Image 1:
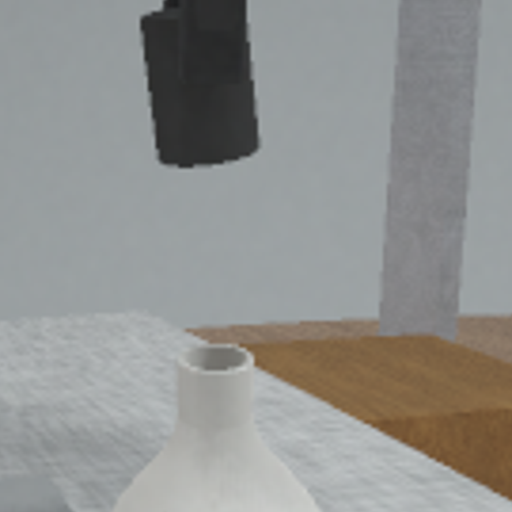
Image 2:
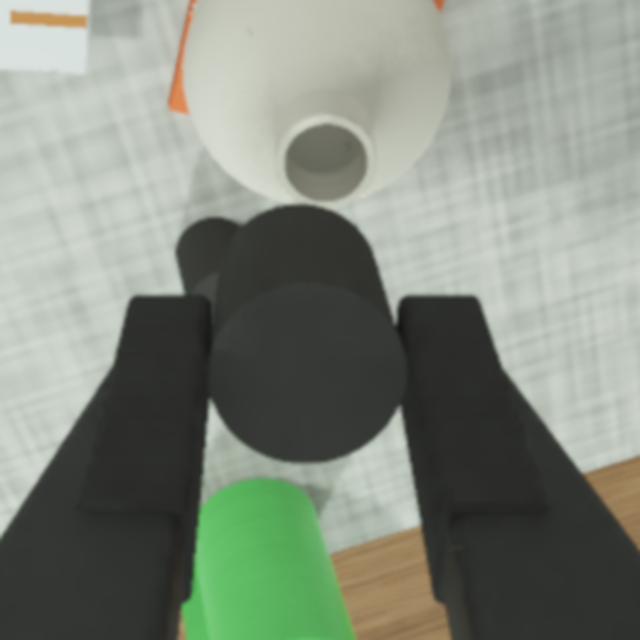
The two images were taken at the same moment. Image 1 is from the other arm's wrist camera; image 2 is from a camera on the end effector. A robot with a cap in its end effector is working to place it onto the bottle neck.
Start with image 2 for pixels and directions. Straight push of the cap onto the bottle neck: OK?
Not yet. Tilt the cap's back end 7° away from the camera, pivoting on its leading end. Shift the cap 5 mm right and 3 mm away from the camera. Then slide it straight on.
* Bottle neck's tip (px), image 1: (215, 357)
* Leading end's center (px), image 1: (209, 153)
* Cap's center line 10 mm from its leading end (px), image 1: (203, 105)
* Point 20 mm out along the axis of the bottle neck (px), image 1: (216, 271)
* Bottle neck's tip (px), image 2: (325, 163)
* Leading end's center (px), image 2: (298, 280)
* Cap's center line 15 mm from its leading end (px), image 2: (302, 324)
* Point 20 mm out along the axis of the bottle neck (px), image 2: (331, 212)
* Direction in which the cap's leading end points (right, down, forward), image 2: [-0.01, -0.36, 0.93]
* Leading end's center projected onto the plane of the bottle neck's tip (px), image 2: (293, 148)
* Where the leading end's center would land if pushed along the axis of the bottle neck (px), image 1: (207, 368)

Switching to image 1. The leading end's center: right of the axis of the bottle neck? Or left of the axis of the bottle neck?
Left
